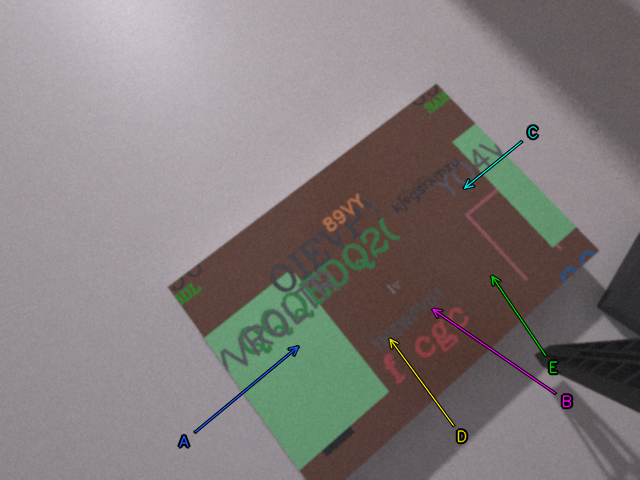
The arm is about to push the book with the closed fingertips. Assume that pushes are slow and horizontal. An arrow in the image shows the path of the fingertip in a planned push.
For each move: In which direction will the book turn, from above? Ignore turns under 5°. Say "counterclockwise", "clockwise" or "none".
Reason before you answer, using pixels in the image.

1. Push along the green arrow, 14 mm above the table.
Center of mass: (382, 271)
Path: (545, 355) to (492, 276)
Looking along the push, its line passes 47 mm right of the center of mass.
Pushing on the right turns it counterclockwise.
Answer: counterclockwise
